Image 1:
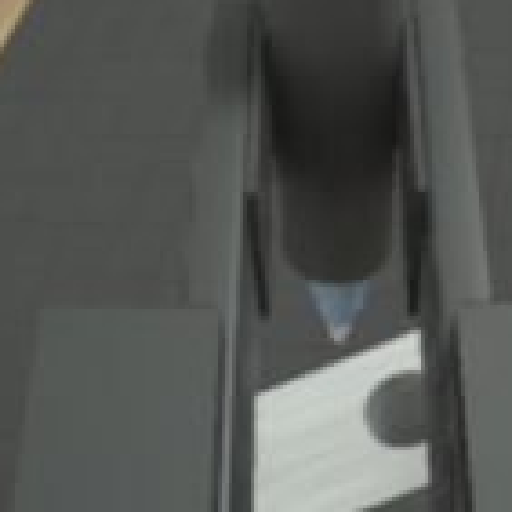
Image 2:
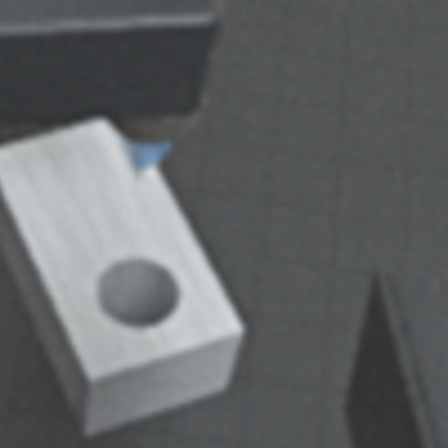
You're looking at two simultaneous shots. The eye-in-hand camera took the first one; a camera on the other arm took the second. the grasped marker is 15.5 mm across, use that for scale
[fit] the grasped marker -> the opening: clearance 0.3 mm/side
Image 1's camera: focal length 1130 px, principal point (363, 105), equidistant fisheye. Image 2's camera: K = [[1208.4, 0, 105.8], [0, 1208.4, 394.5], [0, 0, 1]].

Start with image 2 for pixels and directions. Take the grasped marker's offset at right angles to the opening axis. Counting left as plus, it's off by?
2.6 mm
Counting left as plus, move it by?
-2.6 mm
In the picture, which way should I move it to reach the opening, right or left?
right
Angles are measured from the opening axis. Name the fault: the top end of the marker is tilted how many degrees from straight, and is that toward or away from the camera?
14 degrees toward the camera
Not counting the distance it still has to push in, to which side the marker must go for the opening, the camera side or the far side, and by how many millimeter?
To the camera side, 5.1 mm.
